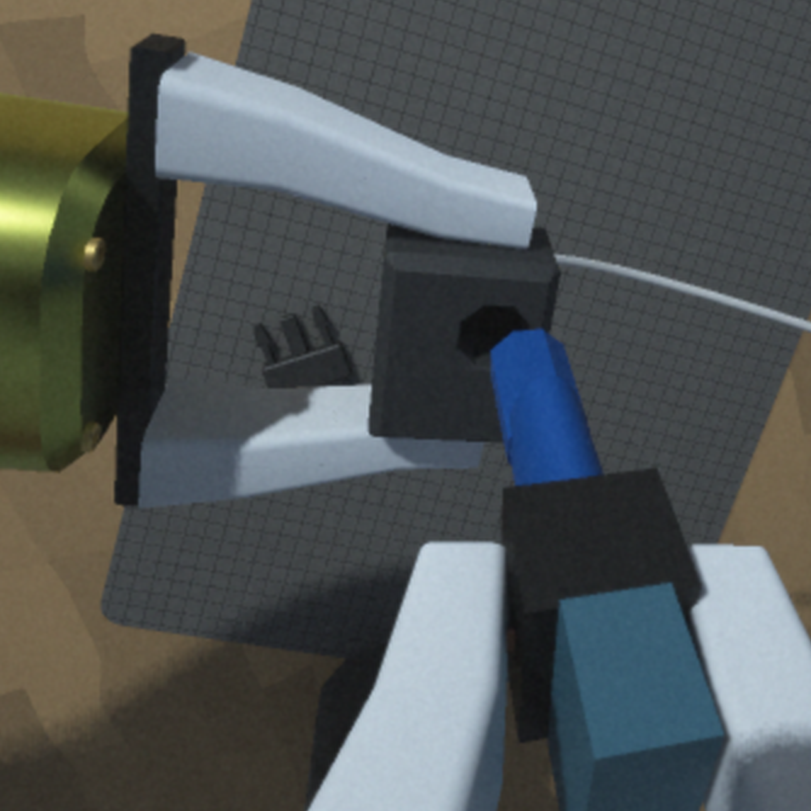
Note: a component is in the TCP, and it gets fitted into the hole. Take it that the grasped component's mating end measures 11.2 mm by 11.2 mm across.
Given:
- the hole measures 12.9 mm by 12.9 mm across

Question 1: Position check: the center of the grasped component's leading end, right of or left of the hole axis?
right

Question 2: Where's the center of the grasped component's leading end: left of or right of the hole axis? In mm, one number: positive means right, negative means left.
4.6

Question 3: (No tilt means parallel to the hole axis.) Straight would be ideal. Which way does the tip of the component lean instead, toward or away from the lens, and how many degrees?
Toward the lens, 11.1°

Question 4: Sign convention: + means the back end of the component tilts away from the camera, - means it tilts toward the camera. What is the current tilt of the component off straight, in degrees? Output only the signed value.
+11.1

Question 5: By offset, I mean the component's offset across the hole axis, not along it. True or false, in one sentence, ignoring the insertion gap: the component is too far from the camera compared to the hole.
False, it is not too far from the camera.

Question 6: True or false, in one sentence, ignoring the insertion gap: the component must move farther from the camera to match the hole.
True, it must move farther from the camera.
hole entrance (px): [495, 338]
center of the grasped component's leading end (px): [526, 356]
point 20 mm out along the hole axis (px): [505, 405]
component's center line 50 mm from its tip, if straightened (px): [585, 640]
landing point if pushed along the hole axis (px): [512, 290]
